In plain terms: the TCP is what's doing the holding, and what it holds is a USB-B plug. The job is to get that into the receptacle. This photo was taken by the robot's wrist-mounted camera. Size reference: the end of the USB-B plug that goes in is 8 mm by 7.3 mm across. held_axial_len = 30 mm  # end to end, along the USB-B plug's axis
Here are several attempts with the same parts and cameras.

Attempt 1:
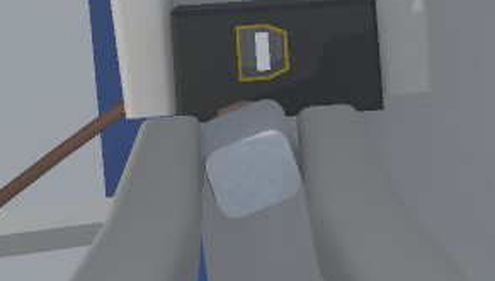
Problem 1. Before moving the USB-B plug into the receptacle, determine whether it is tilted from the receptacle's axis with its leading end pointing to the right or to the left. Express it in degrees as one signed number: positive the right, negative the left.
-1

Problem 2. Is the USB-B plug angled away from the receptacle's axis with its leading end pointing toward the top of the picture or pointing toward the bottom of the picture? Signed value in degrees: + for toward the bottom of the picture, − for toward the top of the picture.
0

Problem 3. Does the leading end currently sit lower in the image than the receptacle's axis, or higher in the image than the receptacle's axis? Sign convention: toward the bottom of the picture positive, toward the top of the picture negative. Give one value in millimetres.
12.1

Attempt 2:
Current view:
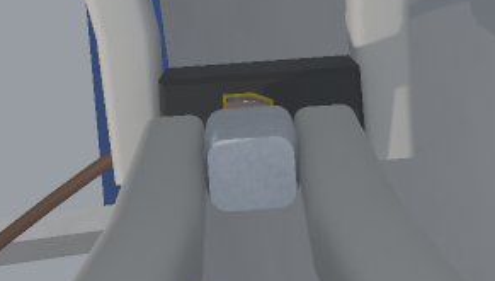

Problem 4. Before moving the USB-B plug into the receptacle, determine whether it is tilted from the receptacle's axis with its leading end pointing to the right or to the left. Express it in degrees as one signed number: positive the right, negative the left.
0

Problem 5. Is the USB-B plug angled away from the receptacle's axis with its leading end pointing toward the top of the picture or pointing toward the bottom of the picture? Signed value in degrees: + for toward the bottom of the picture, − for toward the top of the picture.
0

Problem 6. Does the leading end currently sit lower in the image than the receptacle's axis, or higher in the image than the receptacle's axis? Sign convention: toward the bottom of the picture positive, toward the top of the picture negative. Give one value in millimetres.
0.0

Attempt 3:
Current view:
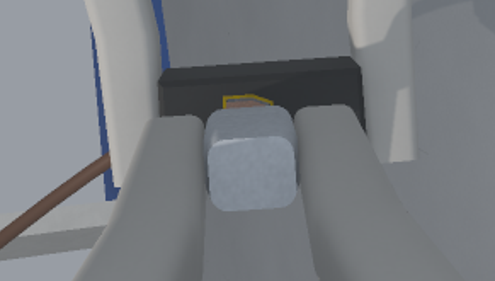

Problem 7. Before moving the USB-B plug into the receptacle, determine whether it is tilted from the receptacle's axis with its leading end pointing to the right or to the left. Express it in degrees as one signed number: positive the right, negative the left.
0

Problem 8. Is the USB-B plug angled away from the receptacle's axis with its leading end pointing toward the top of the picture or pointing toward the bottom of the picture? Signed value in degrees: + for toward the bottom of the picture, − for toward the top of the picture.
0

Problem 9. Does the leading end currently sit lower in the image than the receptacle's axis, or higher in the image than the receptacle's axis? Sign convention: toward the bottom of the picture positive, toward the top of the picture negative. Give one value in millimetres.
0.0
